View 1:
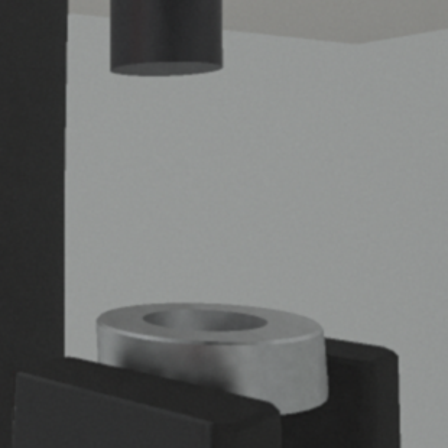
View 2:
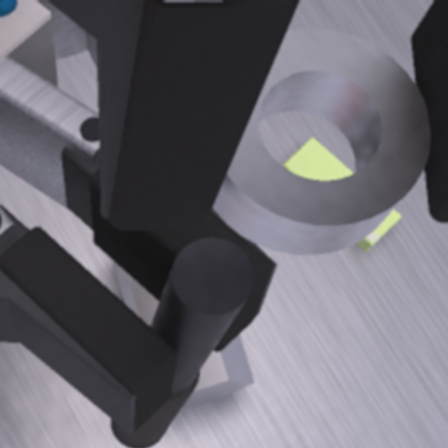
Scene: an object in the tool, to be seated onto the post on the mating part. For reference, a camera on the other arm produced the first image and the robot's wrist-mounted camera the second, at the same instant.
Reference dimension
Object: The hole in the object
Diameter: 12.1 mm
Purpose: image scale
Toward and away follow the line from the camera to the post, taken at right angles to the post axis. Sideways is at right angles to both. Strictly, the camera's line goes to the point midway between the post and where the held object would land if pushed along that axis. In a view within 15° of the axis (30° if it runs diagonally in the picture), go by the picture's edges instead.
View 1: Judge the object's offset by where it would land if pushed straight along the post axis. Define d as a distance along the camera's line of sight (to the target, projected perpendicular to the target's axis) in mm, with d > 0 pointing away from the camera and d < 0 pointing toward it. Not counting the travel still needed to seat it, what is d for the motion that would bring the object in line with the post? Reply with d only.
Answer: -3
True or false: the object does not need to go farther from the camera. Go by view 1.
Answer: True
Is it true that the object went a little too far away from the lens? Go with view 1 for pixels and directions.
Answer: Yes
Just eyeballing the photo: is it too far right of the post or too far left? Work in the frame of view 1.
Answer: It's too far right.
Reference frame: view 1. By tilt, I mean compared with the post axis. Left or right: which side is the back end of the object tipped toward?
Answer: Right
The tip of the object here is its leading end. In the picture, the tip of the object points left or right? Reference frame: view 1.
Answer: left
